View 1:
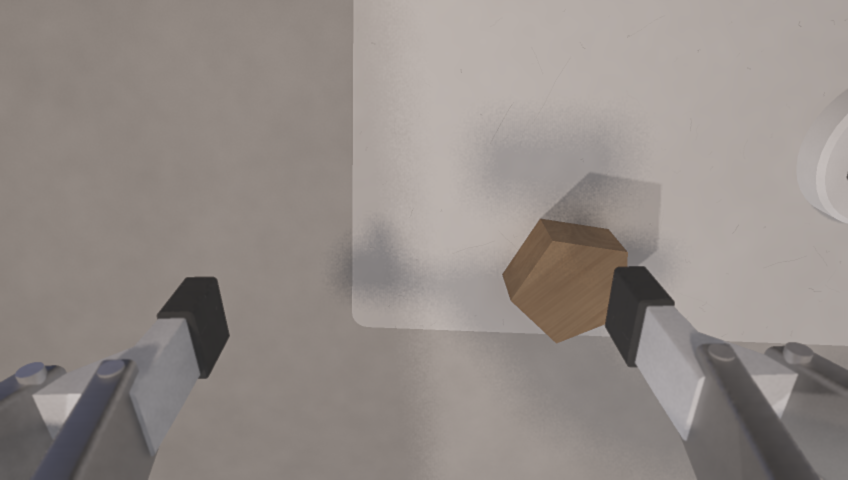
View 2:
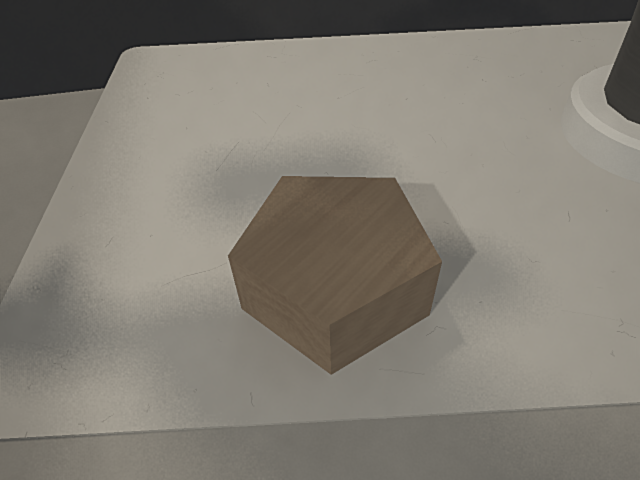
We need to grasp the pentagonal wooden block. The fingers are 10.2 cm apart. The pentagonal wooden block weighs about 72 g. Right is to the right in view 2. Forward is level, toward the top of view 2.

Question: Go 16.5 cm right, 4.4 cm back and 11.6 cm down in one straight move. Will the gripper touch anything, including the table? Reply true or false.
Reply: false
